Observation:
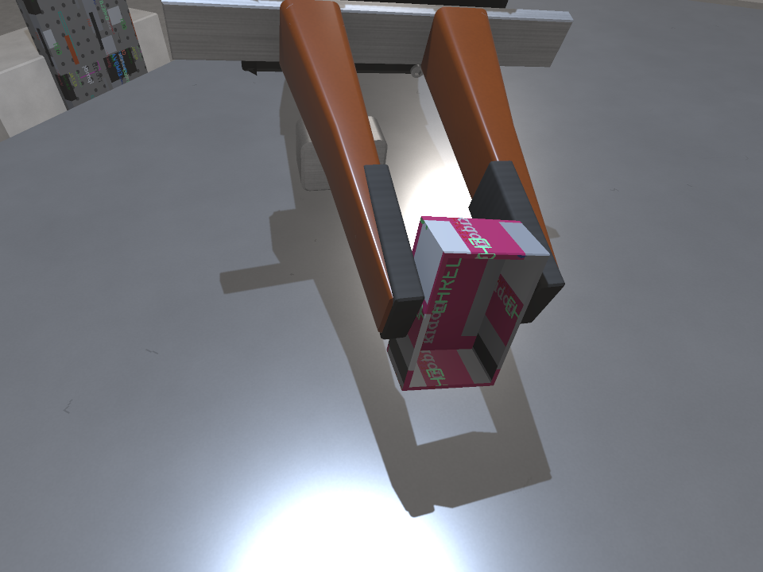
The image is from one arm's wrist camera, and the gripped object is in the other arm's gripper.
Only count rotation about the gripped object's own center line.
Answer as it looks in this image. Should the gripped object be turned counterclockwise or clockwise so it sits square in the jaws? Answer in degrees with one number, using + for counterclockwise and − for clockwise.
6

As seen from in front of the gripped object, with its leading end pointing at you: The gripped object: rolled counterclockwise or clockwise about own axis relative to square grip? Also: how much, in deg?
clockwise, 6 deg

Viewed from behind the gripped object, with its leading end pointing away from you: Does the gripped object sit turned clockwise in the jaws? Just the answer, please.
no
